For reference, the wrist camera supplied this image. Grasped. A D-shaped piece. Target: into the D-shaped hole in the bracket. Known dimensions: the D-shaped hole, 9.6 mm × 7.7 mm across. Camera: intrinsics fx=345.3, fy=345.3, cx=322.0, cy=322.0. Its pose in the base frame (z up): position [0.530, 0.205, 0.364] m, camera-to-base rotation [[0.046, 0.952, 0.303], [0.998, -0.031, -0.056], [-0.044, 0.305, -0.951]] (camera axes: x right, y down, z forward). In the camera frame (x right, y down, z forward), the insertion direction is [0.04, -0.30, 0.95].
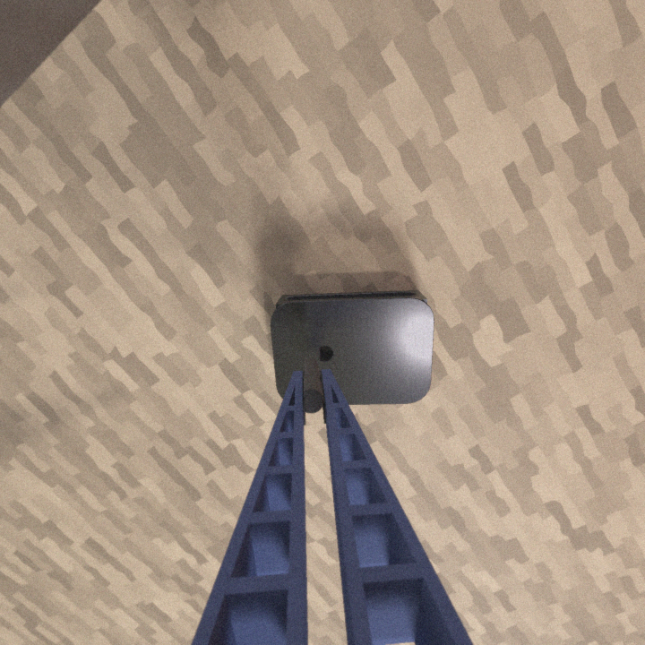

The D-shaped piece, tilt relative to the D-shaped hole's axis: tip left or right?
left
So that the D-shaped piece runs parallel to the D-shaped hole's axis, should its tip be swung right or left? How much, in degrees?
3° right
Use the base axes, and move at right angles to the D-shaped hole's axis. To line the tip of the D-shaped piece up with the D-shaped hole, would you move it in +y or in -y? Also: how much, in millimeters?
8 mm +y
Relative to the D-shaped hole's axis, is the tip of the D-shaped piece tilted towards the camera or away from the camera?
away
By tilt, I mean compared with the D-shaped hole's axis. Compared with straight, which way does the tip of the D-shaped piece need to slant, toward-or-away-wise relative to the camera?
Toward the camera
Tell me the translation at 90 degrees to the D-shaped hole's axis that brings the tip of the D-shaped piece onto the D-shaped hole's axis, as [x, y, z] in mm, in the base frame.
[0.2, 7.7, 0.0]
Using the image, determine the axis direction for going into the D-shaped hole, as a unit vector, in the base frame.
[0.00, 0.00, -1.00]
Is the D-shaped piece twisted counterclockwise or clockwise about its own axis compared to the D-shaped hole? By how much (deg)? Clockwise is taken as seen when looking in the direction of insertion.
0°
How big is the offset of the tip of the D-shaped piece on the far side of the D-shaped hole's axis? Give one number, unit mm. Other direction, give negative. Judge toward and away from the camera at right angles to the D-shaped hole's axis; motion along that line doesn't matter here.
1
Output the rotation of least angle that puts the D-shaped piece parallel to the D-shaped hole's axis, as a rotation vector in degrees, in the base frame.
[6, 12, 0]
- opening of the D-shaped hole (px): [324, 353]
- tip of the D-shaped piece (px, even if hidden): [309, 364]
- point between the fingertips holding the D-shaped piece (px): [312, 379]
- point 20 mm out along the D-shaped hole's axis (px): [323, 368]
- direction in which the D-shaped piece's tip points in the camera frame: [-0.05, -0.09, 1.00]
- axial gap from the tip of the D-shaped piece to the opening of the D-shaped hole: 15 mm
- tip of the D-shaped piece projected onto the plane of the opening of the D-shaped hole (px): [311, 353]
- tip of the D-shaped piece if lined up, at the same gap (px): [323, 364]
